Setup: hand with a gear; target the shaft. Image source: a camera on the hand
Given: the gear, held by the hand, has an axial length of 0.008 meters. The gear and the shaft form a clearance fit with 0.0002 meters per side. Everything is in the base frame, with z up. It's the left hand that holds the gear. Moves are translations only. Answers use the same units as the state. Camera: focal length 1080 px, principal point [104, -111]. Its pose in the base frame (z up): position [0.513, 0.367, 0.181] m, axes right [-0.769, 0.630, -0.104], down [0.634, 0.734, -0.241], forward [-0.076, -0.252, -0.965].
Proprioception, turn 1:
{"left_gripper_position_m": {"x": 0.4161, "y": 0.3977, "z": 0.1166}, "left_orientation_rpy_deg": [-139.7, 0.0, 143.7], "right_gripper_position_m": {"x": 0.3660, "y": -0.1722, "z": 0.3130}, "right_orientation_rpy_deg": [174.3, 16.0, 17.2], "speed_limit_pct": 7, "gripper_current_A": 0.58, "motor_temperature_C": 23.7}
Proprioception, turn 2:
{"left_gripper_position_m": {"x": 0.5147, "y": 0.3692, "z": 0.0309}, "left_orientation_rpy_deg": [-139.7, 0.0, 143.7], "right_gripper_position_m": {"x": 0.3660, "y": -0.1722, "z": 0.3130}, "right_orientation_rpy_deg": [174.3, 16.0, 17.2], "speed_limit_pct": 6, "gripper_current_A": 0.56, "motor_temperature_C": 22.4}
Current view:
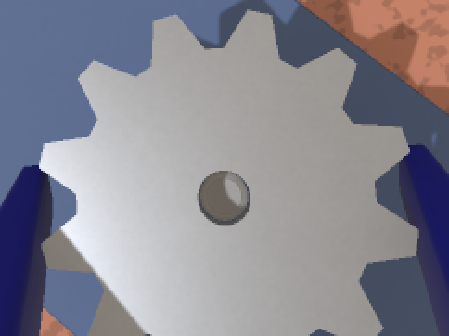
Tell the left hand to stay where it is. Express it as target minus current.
{"x": 0.0000, "y": 0.0000, "z": 0.0000}
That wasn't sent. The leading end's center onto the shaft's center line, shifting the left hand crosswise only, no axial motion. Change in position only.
{"x": 0.0000, "y": 0.0000, "z": 0.0000}
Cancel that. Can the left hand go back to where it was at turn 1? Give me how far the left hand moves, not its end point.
{"x": -0.0986, "y": 0.0285, "z": 0.0857}
